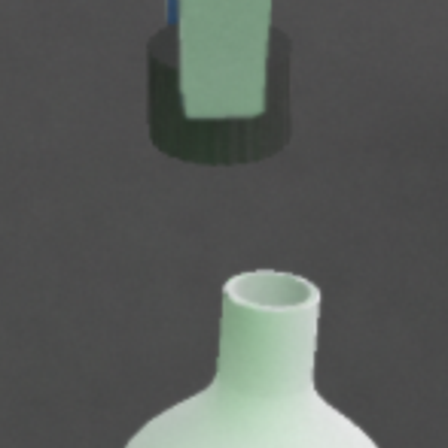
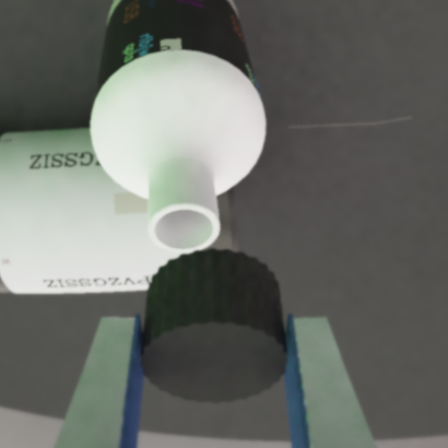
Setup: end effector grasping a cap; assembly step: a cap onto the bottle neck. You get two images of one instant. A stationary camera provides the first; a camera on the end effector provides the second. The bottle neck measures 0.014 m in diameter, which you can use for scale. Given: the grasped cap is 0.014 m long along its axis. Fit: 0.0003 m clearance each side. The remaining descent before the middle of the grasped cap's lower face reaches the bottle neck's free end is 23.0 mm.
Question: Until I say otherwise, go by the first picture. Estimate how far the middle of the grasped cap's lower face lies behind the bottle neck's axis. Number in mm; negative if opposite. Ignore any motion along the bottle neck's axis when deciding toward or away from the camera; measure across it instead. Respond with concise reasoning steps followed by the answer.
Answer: The first picture: leading end at [220, 133], bottle neck at [272, 290]
The second picture: leading end at [213, 294], bottle neck at [183, 230]
Let g be the gap along the axis, d the offset away from the first picture's camera, and s the offset to the right in the first picture
s ≈ -9.3 mm
In the first picture it looks 21.9 mm out along the axis: 0.91 g + 0.41 d = 21.9
In the second picture it looks 4.0 mm across the axis (right is positive): 0.99 d - 0.16 s = 4.0
Solving: g = 22.9 mm, d = 2.5 mm
=> 2.5
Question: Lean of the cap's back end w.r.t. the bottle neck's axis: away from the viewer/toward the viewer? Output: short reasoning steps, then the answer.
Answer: If it were straight, the cap would be seen about 68° from end-on
It's seen about 64° from end-on
Its back end leans 68 - 64 = 4° toward the viewer, so its leading end points away from the viewer
=> toward
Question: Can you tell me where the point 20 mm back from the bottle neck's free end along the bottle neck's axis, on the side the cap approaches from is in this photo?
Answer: [282, 164]
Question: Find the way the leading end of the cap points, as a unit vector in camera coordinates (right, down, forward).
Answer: [-0.03, 0.90, 0.44]
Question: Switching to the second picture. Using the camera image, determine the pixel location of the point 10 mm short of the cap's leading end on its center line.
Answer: [214, 344]
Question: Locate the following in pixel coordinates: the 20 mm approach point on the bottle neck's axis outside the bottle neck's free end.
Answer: [189, 312]
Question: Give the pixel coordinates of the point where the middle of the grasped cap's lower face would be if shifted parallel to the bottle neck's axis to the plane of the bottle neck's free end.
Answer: [203, 196]
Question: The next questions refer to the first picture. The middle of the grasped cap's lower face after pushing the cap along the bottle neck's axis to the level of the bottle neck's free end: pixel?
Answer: [209, 278]
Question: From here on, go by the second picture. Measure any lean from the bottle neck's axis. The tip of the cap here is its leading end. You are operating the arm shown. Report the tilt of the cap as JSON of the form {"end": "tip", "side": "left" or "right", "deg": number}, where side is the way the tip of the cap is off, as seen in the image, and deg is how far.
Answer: {"end": "tip", "side": "right", "deg": 4}
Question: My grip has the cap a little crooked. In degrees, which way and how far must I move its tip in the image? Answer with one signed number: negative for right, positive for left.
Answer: 4°
